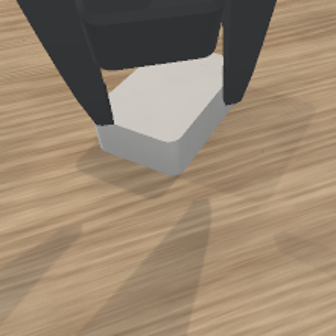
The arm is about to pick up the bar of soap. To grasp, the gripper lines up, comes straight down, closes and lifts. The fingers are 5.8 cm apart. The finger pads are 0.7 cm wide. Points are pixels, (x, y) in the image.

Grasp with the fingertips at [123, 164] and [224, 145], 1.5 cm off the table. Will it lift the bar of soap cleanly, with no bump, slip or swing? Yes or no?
No
